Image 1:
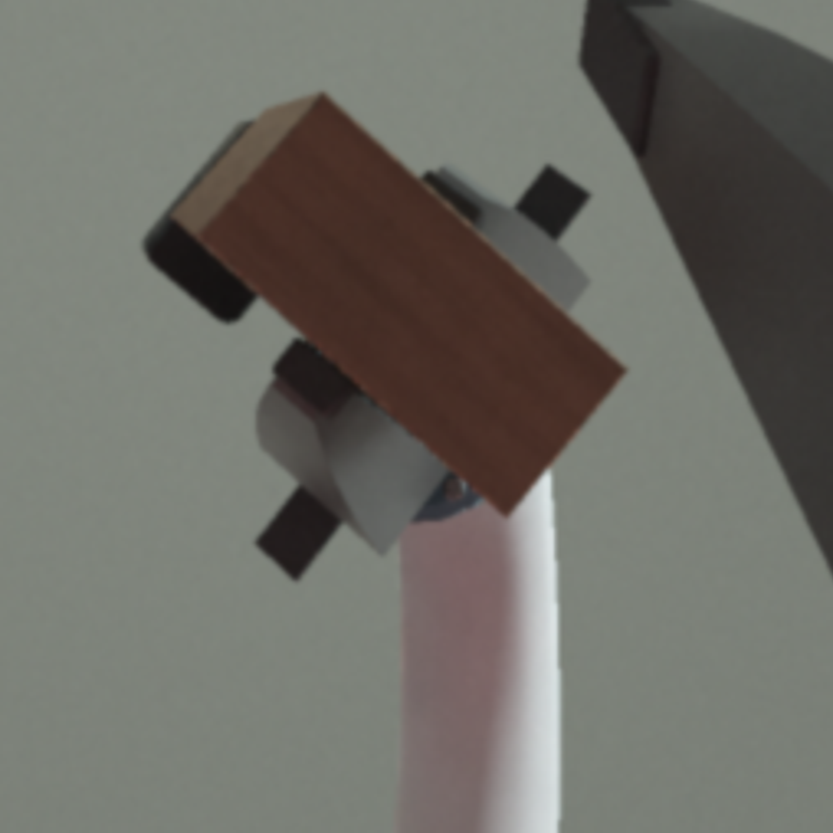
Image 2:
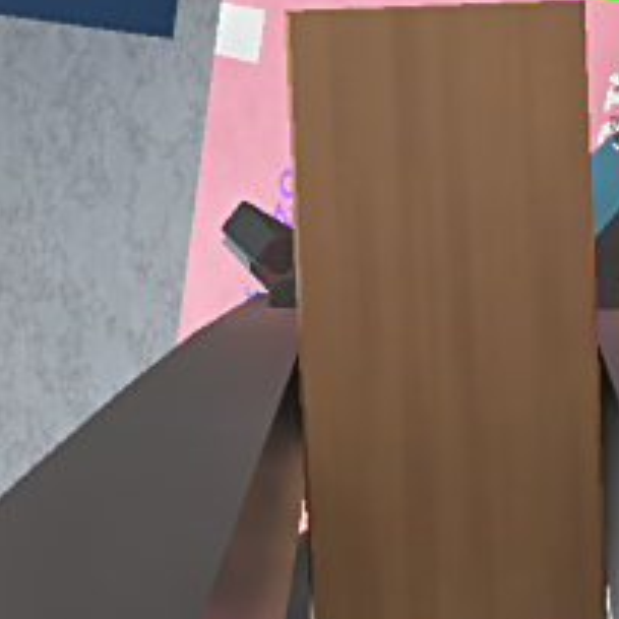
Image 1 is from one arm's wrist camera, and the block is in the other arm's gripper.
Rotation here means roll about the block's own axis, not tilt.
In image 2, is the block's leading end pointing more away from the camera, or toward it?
away
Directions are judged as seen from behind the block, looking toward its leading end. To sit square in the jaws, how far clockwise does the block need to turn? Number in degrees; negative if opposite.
3
